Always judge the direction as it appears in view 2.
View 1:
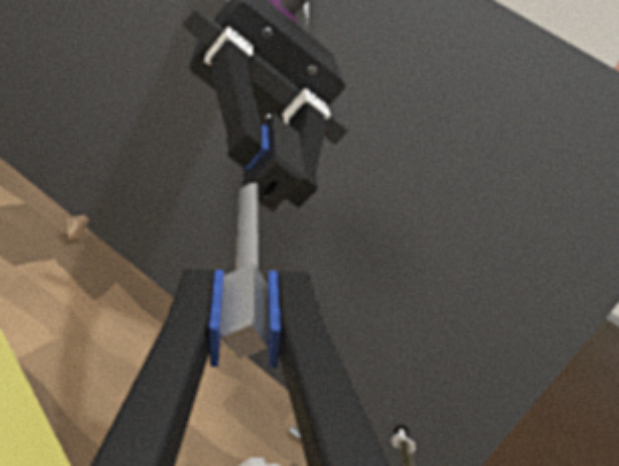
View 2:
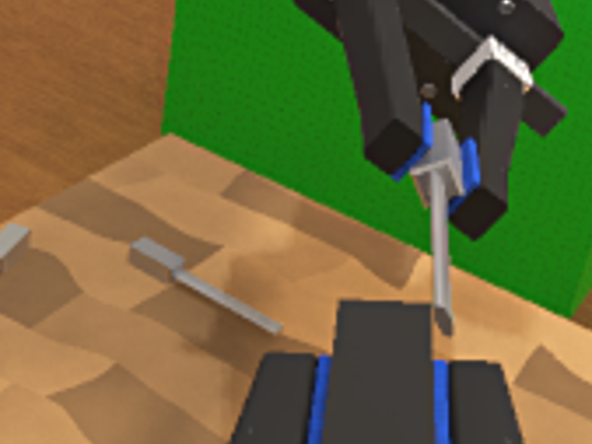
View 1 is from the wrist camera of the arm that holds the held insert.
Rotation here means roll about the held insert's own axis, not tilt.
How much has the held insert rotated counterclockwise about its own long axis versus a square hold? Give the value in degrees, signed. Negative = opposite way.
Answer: -28.8
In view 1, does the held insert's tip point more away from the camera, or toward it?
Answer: Away
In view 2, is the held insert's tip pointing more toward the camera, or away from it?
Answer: Toward
